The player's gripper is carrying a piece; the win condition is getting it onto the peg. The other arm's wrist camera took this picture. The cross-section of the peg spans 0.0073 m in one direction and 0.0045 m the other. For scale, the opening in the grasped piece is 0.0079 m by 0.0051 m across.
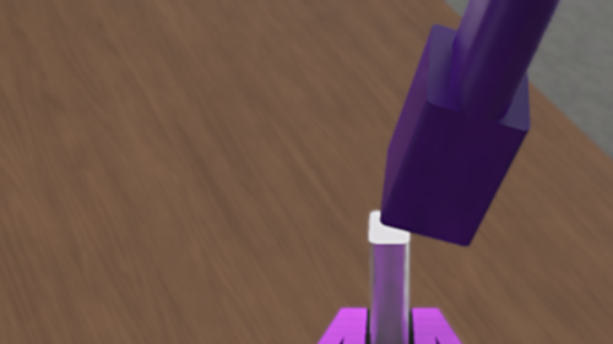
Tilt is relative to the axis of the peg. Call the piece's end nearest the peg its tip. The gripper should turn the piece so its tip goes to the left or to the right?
So the tip goes to the right.

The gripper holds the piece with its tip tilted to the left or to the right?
The tip is tilted to the left.

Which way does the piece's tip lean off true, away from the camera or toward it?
Away

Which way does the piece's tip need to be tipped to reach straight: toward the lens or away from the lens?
Toward the lens, by 14°.

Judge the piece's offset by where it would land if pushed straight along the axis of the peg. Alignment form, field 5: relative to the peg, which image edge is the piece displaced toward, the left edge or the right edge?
Right edge

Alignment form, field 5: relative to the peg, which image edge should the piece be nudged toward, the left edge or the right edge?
Left edge

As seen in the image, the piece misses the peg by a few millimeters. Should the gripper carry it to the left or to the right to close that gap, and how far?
To the left, 4 mm

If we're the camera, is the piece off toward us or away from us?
toward us

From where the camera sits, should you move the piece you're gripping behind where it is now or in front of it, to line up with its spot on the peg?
Behind
